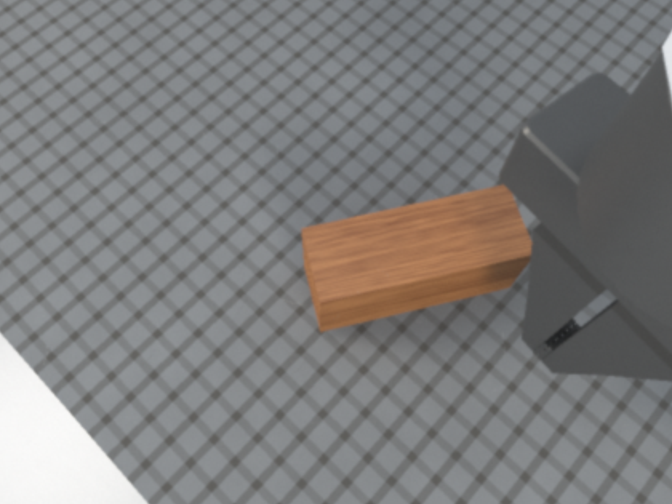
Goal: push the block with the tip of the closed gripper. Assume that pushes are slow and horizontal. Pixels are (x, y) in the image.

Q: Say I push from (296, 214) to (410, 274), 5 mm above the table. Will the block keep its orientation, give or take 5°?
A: No.
